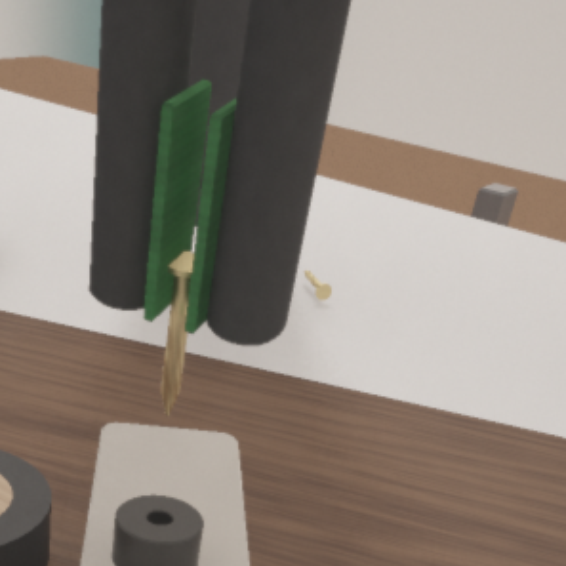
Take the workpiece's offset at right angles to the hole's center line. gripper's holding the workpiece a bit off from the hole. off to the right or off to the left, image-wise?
to the left
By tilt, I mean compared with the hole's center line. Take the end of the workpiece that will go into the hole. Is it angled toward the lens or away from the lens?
Away from the lens
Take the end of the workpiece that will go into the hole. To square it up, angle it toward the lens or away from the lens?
Toward the lens
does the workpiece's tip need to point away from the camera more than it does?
no
